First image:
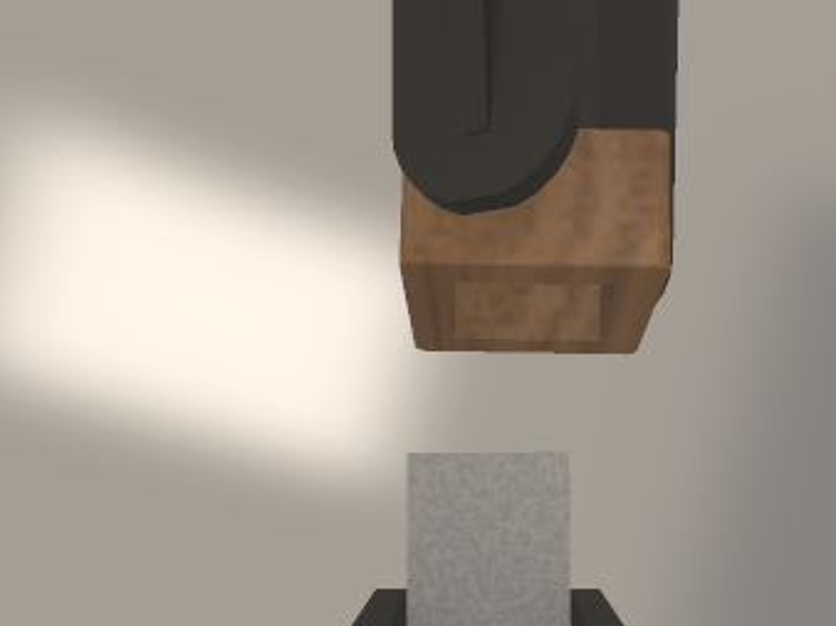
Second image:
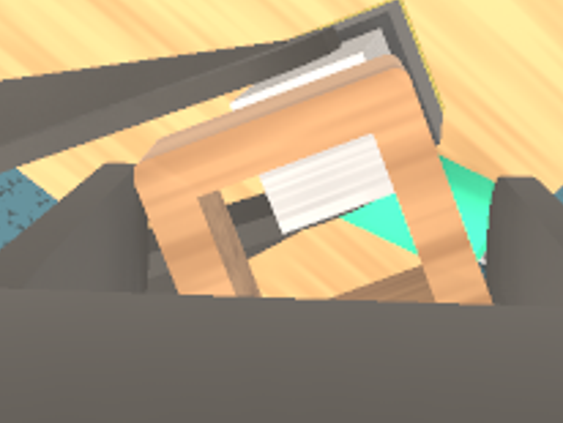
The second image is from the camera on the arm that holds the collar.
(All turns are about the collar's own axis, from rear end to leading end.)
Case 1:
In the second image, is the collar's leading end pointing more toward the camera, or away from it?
away
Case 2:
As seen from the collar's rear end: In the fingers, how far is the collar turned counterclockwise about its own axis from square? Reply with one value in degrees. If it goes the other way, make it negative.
22
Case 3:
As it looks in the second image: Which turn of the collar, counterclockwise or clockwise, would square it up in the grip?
clockwise
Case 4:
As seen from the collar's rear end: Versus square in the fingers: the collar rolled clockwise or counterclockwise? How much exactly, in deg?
22 deg counterclockwise
